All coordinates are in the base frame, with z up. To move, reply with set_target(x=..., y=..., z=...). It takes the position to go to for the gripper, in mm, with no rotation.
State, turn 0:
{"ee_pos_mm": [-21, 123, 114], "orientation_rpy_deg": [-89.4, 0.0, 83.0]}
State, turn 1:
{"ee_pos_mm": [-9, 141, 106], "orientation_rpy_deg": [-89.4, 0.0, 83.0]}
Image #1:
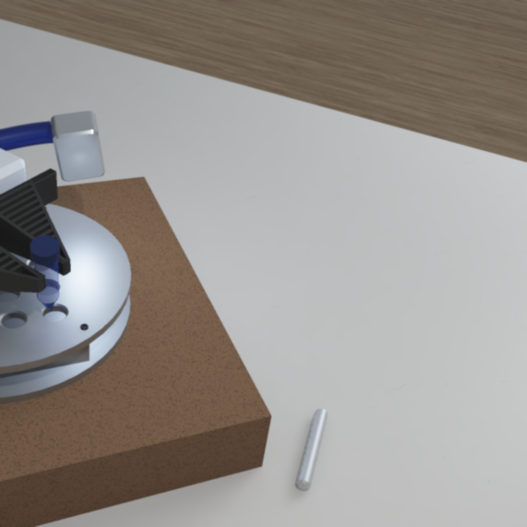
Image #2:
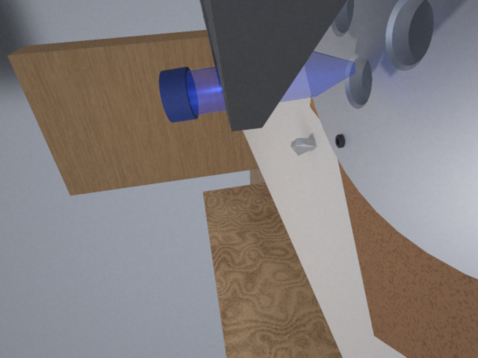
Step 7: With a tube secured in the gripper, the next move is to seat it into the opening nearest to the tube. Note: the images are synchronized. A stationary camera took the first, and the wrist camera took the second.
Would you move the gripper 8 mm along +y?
set_target(x=-9, y=149, z=106)

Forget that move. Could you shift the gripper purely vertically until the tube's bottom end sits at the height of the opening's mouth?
set_target(x=-9, y=141, z=104)
